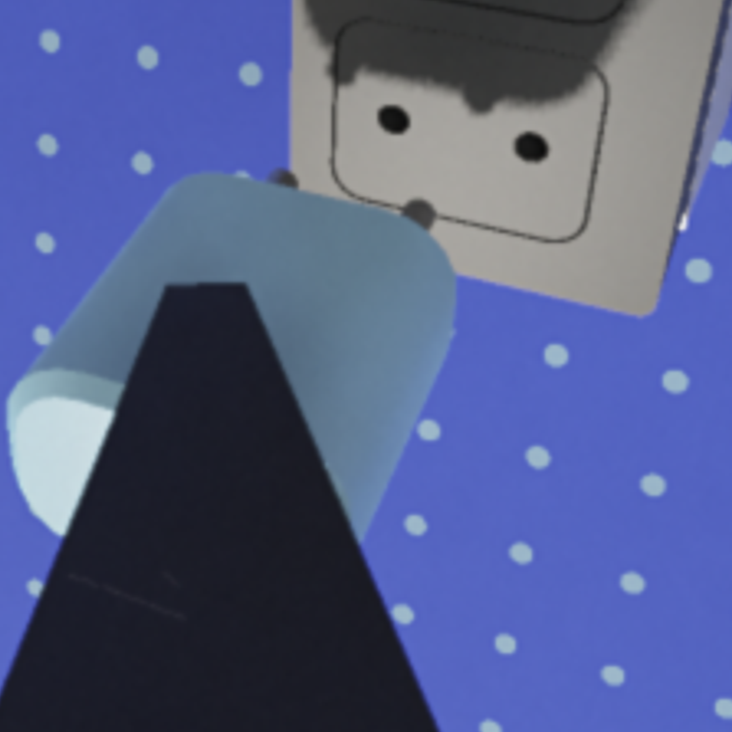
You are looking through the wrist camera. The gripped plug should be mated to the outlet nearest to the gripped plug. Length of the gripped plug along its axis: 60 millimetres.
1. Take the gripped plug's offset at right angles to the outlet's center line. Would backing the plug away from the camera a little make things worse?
Yes

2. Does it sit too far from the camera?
Yes.

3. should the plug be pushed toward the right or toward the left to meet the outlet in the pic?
toward the right
